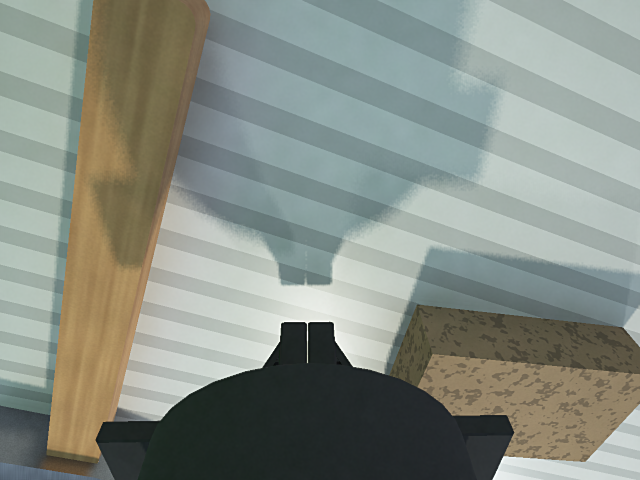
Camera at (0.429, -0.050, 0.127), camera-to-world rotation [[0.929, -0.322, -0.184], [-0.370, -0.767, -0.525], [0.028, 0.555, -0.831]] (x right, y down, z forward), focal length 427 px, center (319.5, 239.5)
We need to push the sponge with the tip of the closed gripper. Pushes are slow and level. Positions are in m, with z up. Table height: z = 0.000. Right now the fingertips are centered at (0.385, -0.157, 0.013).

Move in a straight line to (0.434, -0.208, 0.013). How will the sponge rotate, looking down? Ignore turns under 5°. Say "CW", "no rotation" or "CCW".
no rotation

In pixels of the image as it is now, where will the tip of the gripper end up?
(466, 376)
